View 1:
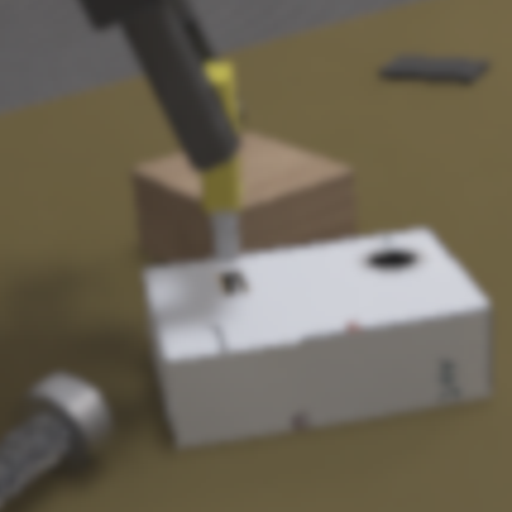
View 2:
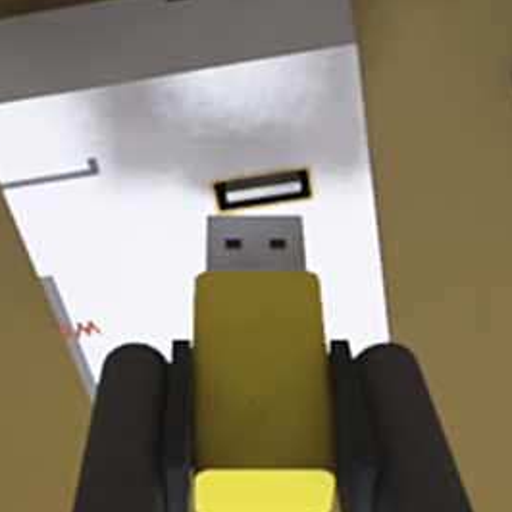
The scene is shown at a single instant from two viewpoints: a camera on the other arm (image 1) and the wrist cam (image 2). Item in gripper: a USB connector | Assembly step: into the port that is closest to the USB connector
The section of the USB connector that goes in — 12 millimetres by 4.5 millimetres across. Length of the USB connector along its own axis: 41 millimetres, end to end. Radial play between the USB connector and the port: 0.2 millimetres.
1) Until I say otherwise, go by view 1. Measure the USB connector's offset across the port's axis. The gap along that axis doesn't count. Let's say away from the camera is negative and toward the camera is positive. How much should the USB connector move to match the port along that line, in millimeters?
-1.3 mm
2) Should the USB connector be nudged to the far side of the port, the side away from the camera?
Yes
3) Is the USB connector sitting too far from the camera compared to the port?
No
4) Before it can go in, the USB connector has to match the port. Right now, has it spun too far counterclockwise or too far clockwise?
clockwise
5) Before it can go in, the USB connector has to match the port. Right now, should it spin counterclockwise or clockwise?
counterclockwise
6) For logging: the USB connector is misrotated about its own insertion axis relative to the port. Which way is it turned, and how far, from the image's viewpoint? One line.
clockwise 11 degrees
